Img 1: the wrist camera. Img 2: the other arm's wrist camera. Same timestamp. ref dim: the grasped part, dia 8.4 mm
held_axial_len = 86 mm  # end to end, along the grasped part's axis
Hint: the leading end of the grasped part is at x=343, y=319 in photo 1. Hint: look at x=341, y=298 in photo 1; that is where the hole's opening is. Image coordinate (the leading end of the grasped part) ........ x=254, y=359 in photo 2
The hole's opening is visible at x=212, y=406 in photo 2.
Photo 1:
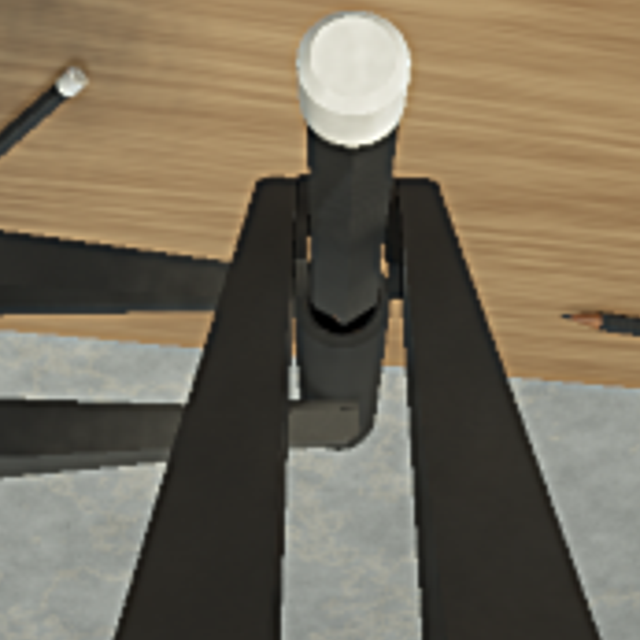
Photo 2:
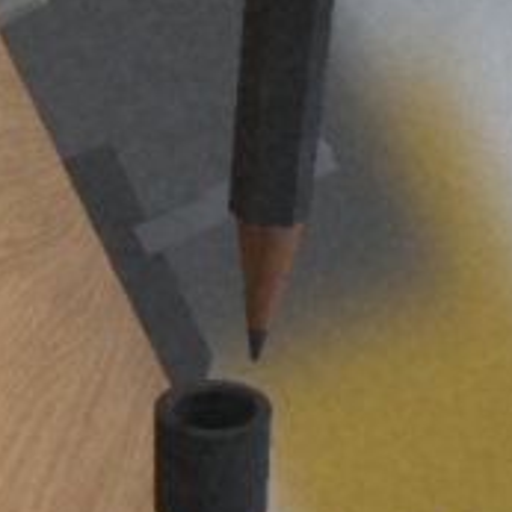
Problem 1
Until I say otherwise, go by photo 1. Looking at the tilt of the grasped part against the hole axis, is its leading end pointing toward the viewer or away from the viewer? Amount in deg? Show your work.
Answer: If it were straight, the grasped part would be seen about 15° from end-on
It's seen about 13° from end-on
Its back end leans 15 - 13 = 2° toward the viewer, so its leading end points away from the viewer
Answer: 2° away
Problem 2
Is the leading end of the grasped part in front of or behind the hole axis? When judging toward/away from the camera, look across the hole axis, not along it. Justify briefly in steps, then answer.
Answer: Photo 1: leading end at x=343, y=319, hole at x=341, y=298
Photo 2: leading end at x=254, y=359, hole at x=212, y=406
Let g be the gap along the axis, d the offset away from photo 1's camera, and s the offset to the right in photo 1
s ≈ 0.3 mm
In photo 1 it looks -2.6 mm out along the axis: 0.28 g + 0.96 d = -2.6
In photo 2 it looks 5.2 mm out along the axis: 0.87 g + 0.02 d + 0.49 s = 5.2
Solving: g = 5.9 mm, d = -4.4 mm
Answer: in front
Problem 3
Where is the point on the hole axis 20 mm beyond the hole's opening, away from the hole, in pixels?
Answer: x=342, y=250
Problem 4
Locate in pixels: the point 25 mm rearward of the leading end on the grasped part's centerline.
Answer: x=345, y=269
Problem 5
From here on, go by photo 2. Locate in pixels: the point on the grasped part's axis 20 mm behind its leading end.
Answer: x=271, y=184
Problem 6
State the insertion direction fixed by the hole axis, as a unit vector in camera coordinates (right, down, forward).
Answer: [-0.01, 0.88, 0.47]
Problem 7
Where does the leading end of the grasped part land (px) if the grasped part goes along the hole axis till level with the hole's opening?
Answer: x=252, y=407
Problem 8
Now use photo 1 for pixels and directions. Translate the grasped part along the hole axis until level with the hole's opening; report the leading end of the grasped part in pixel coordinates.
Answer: x=342, y=332
